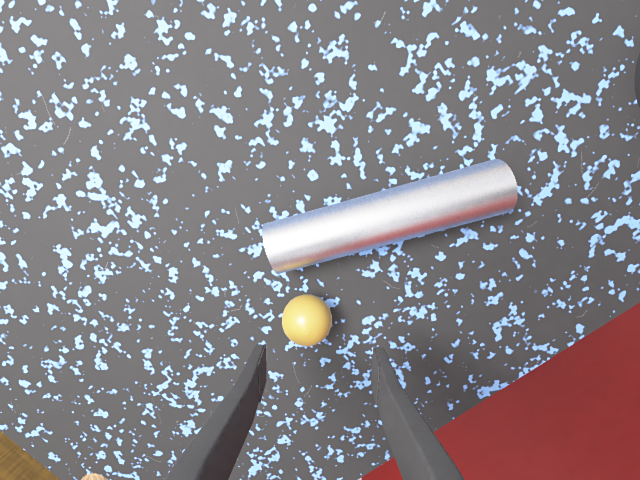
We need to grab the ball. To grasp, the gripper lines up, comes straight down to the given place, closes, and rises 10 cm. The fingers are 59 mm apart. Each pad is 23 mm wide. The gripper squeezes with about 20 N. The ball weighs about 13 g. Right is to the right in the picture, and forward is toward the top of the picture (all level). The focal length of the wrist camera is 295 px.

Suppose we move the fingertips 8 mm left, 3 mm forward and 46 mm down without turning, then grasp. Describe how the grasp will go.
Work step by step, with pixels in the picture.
Open fingertips: (267, 318) and (350, 320)
Their height above the table: 15 mm
Way in: clear.
The fingers overlap it by 20 mm from their tips.
Width at the pads: 34 mm
Once gripped, the pads press on it head-on.
Weight: about 13 g
Center of mass: (307, 319), 1 mm horizontally from the middle of where it's gripped
The pads can hold that.
Answer: It's held firmly, and lifts cleanly.

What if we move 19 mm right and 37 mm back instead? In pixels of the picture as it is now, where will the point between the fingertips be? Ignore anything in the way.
(351, 419)

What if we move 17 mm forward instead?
(318, 336)

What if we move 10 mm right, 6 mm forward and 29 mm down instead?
(334, 327)

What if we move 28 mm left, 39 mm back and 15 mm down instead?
(275, 403)

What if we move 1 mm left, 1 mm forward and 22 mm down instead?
(317, 341)

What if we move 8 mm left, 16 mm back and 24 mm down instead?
(306, 363)

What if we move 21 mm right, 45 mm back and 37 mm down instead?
(348, 387)

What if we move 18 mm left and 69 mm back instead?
(290, 463)
